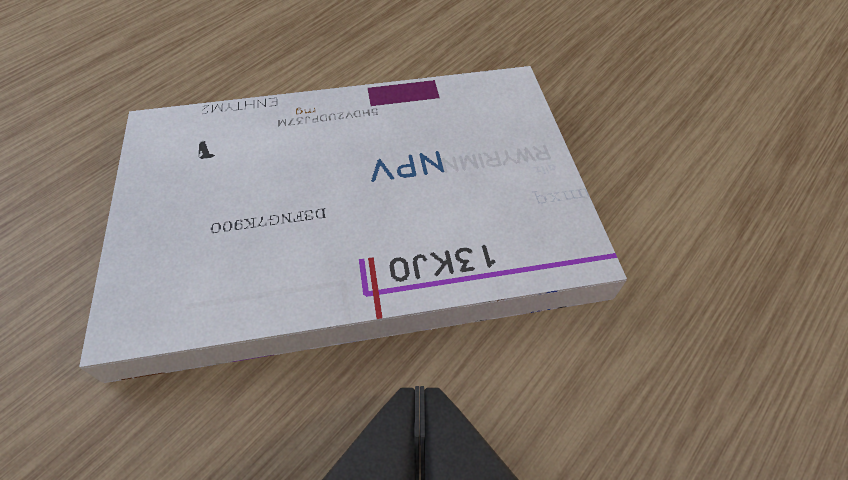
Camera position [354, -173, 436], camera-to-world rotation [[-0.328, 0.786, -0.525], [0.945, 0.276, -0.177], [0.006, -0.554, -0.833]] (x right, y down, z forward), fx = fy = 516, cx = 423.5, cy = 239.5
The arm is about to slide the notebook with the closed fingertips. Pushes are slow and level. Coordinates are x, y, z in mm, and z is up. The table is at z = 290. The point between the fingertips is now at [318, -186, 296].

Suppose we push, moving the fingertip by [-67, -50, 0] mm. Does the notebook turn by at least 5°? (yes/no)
no

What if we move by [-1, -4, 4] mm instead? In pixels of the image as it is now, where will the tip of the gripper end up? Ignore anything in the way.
[404, 398]
